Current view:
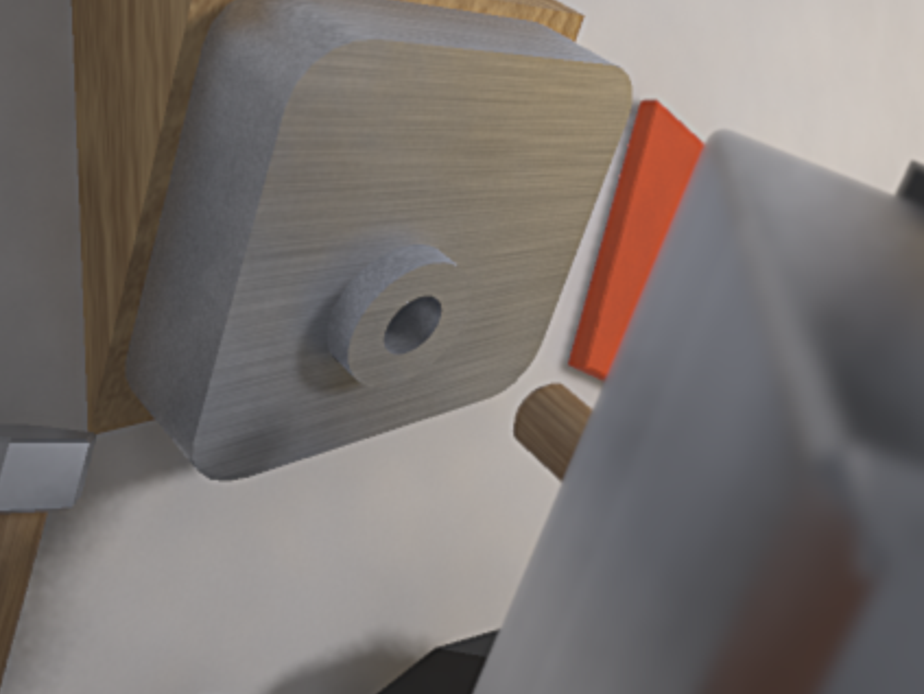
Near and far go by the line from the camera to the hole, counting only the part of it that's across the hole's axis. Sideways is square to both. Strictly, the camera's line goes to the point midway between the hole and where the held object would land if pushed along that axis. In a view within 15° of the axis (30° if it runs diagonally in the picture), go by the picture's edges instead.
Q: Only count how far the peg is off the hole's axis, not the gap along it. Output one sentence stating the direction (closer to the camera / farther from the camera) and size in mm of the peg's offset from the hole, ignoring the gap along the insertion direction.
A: The peg is 4.3 mm farther from the camera.
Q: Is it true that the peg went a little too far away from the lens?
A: Yes
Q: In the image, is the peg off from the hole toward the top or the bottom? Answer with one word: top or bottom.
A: top
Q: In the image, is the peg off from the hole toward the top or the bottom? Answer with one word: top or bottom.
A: top
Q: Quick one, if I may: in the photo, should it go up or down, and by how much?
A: Down, 2.5 mm
